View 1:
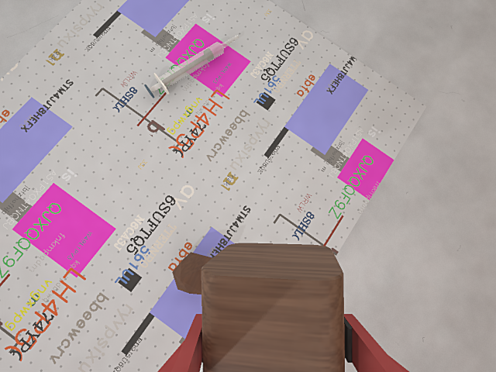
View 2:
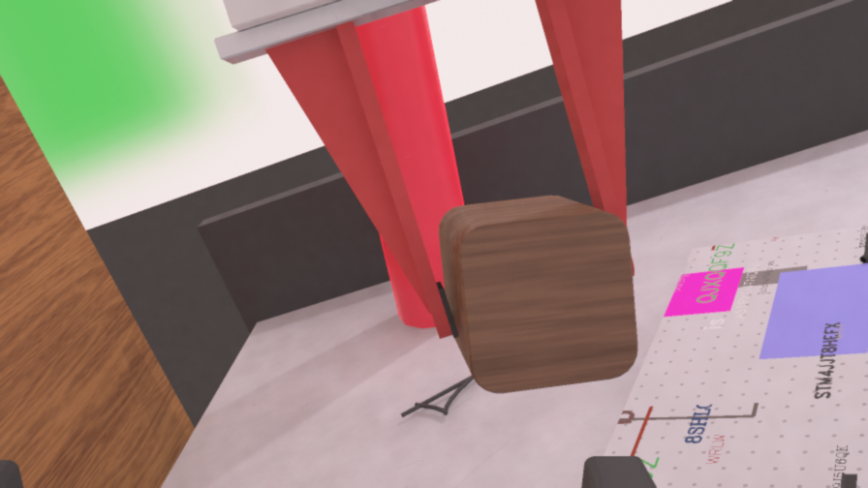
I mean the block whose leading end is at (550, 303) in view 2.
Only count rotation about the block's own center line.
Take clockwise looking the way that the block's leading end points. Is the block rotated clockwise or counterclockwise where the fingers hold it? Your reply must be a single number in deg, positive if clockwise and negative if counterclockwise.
-11.2
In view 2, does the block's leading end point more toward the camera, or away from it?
toward
